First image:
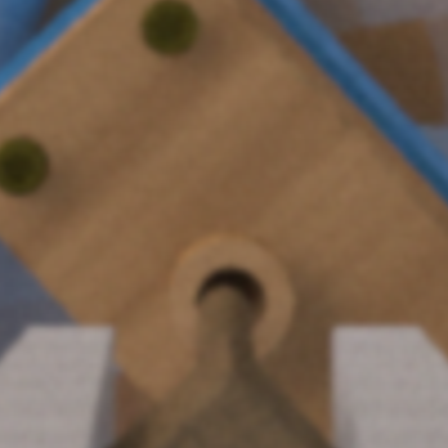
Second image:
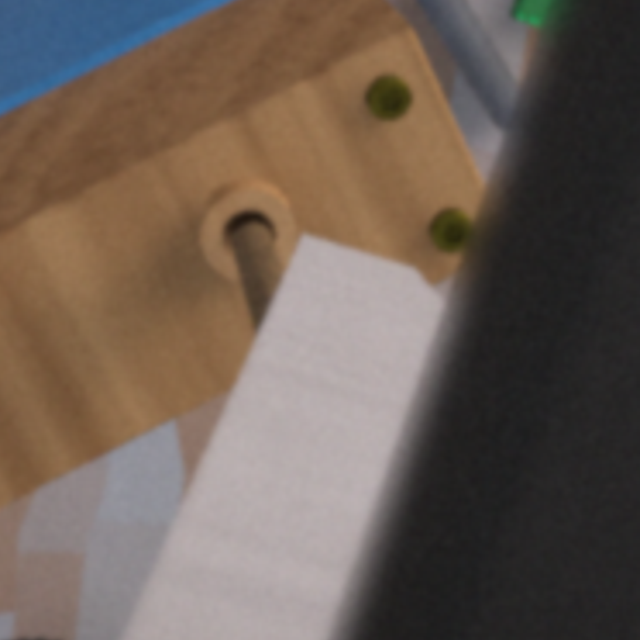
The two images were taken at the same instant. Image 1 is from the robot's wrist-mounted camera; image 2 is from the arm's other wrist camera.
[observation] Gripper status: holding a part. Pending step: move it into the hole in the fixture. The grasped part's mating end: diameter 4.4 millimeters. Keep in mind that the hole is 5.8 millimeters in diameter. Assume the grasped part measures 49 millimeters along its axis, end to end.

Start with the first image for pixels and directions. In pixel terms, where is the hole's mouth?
(231,302)
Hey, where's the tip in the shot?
(224,314)
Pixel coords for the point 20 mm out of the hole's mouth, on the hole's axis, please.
(232,361)
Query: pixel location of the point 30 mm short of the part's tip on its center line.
(224,416)
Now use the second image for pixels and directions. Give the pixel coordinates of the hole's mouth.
(248,235)
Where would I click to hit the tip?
(251,242)
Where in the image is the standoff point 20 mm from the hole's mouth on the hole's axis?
(274,316)
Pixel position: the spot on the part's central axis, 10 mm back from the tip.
(264,282)
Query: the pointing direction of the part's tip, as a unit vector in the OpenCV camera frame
[-0.16, -0.21, 0.97]
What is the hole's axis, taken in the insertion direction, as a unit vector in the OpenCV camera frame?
[-0.16, -0.21, 0.97]
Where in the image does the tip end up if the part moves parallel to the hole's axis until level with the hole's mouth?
(248,230)
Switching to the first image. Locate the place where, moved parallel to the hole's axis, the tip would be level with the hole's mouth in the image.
(224,305)
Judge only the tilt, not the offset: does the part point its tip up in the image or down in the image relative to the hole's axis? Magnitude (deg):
0 degrees
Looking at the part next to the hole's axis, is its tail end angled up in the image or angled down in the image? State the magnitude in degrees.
0 degrees
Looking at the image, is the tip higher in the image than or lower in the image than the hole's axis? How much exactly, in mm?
0 mm
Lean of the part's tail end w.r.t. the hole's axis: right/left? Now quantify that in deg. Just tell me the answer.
0 degrees
